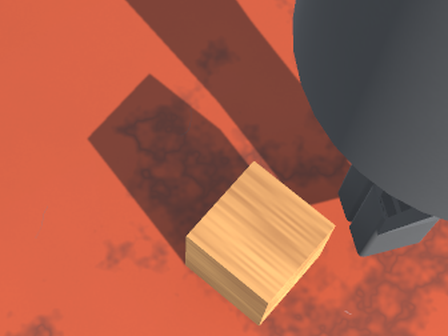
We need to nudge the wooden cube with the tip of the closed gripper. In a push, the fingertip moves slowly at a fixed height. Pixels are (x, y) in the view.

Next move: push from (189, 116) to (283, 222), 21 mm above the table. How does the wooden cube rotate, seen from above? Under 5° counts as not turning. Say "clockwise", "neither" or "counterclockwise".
clockwise
